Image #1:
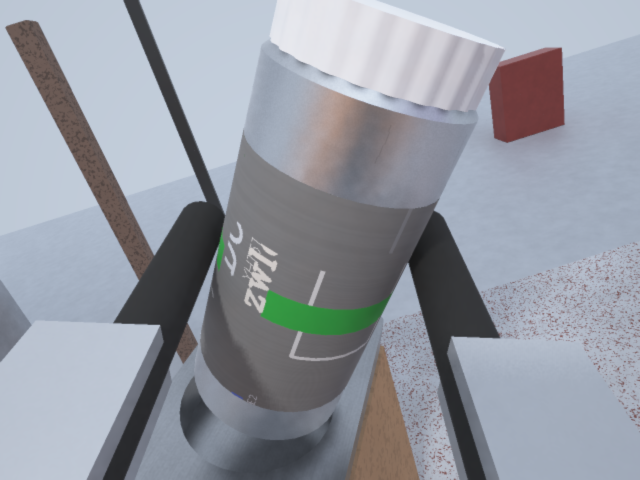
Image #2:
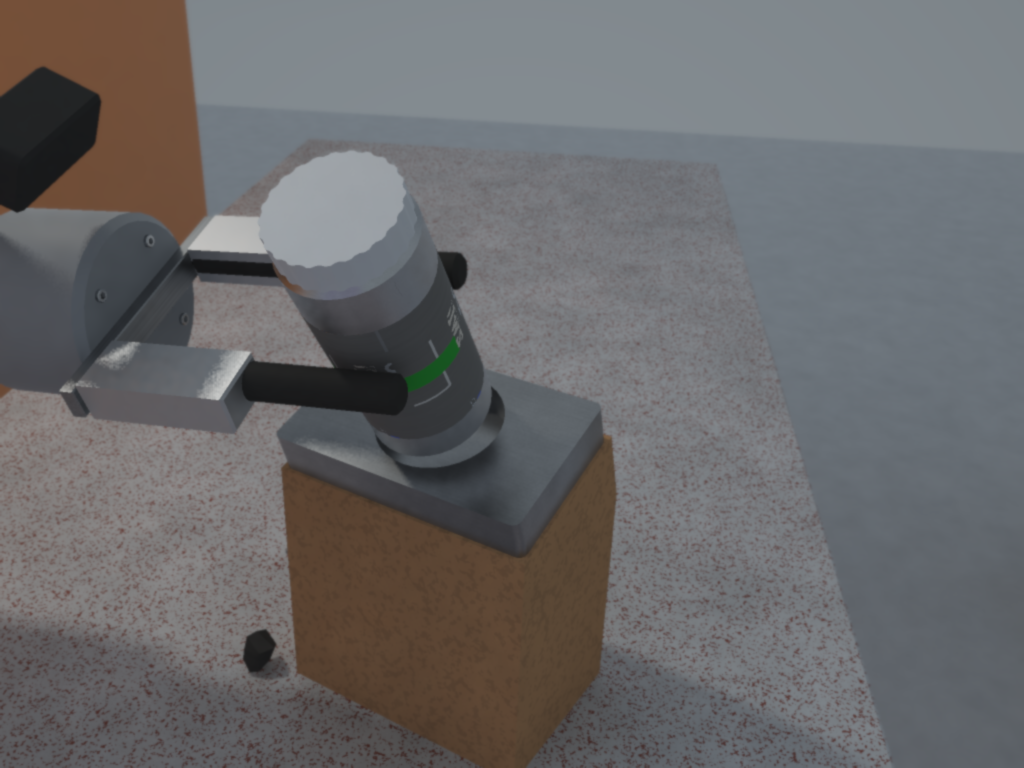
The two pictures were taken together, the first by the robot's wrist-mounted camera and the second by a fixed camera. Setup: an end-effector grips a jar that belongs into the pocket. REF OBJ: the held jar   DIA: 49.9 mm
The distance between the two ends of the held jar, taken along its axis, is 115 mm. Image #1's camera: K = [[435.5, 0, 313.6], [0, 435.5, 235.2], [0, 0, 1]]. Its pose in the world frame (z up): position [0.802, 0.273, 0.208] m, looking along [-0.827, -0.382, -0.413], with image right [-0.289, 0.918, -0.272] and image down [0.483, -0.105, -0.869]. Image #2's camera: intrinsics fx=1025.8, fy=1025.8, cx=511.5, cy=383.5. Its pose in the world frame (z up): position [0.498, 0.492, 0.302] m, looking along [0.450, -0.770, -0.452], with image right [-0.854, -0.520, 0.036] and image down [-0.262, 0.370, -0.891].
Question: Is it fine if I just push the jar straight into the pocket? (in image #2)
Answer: No. Tilt the jar's tail end 7.5° to the right and 12.8° further from the camera, pivoting on its leading end. Move the jar 0.2 cm to the right and 0.3 cm further from the camera. Then push it straight in.
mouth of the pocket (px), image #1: (258, 398)
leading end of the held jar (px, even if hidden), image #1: (268, 374)
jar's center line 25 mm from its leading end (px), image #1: (286, 322)
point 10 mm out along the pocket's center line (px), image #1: (257, 379)
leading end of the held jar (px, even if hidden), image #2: (431, 403)
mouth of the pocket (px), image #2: (439, 418)
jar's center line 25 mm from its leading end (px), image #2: (413, 369)
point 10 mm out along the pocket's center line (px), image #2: (435, 401)
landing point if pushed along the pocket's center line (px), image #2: (436, 425)
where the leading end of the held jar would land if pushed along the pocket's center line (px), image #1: (269, 398)
